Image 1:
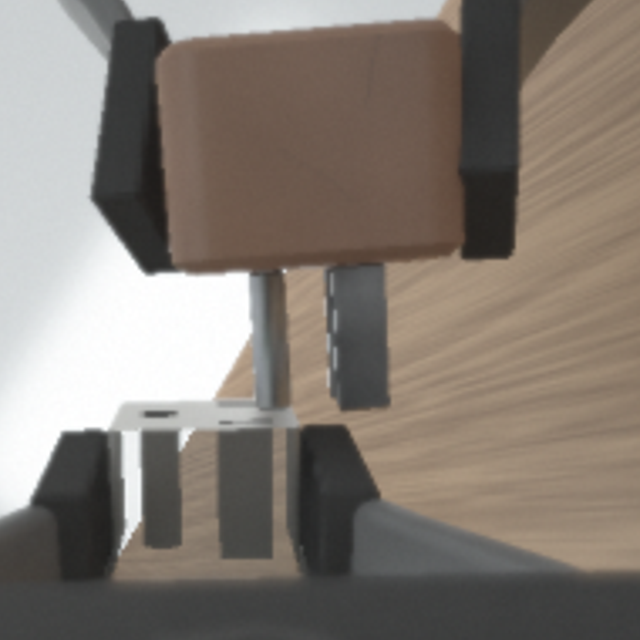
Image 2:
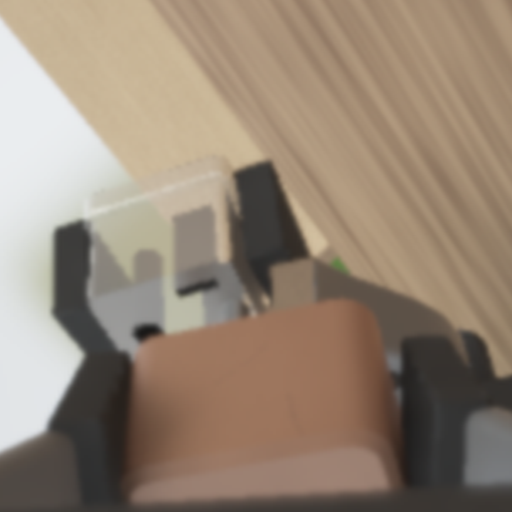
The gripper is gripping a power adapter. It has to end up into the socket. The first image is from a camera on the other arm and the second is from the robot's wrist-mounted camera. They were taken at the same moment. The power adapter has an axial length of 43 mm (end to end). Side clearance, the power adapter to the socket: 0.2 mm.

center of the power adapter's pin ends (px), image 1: (319, 406)
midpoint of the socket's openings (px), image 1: (204, 413)
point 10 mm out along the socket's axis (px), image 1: (202, 336)
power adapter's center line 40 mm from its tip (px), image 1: (302, 80)
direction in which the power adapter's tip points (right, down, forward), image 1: [0.07, 0.98, 0.20]
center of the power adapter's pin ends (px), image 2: (271, 300)
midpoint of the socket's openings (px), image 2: (182, 324)
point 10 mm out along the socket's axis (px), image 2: (183, 370)
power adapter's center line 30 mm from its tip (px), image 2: (274, 450)
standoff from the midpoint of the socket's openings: 0.6 mm
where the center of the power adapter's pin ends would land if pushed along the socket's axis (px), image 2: (271, 298)
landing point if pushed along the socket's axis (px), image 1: (318, 411)
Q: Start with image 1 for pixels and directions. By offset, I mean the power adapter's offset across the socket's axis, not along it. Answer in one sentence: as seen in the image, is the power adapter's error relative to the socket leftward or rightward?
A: Its error is rightward.
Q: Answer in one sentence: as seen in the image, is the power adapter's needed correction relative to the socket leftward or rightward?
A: Its needed correction is leftward.
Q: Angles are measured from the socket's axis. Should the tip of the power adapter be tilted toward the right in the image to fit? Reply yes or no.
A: no
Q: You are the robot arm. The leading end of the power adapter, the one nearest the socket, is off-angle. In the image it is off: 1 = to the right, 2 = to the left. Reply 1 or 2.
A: 1
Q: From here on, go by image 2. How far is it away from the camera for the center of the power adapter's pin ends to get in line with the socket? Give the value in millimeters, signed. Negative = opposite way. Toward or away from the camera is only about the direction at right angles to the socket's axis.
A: 4.4
